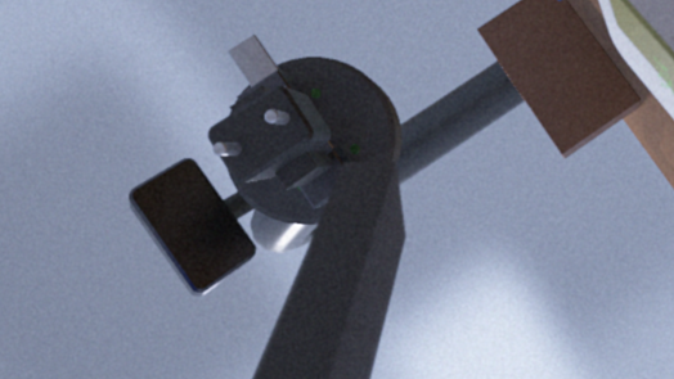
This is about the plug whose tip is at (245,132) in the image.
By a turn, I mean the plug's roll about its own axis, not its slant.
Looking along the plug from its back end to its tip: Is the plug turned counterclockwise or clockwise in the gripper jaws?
counterclockwise

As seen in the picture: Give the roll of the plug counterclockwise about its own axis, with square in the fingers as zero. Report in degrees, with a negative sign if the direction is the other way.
-2
